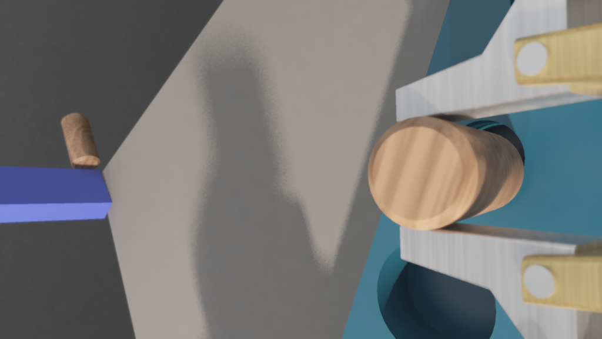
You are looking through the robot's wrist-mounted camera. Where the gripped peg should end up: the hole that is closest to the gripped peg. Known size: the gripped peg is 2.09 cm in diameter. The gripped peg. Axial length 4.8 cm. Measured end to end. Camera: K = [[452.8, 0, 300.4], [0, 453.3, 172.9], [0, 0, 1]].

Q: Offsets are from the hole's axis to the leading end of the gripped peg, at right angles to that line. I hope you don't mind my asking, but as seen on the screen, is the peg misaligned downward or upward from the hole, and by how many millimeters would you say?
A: Downward, 3 mm

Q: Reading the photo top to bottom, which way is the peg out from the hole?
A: Toward the bottom

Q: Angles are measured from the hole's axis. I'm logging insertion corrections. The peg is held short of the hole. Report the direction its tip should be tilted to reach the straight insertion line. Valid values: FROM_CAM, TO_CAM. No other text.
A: TO_CAM

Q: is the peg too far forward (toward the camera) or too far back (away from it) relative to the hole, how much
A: too far forward, 1 mm
